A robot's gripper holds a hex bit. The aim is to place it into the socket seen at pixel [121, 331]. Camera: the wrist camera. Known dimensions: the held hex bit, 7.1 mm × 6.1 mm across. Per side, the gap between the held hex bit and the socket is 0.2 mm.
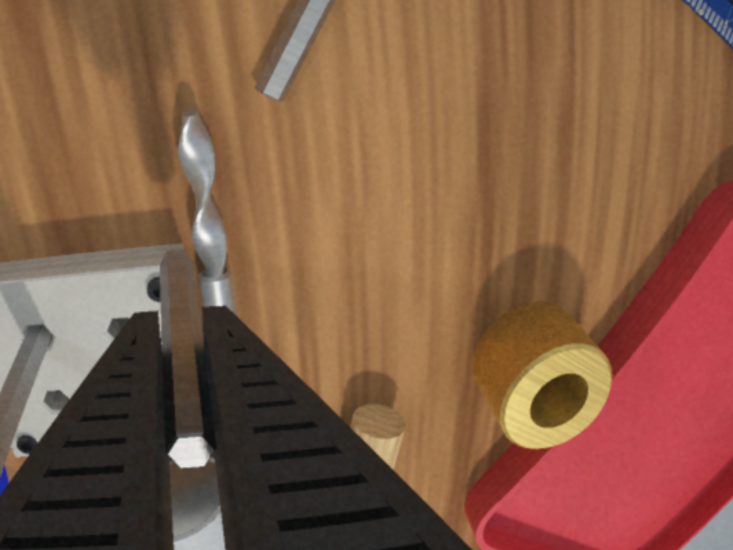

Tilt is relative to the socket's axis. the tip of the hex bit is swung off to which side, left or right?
left

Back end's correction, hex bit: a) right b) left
b

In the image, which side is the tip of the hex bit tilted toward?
Left

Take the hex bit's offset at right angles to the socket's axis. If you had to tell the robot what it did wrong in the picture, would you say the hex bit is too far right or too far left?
I'd say it's too far right.

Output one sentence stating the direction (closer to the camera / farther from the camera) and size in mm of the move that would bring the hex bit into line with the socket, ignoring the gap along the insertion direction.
Move it 23 mm farther from the camera.

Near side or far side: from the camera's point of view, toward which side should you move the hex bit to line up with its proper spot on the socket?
Far side

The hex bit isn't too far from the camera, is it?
No, it isn't.
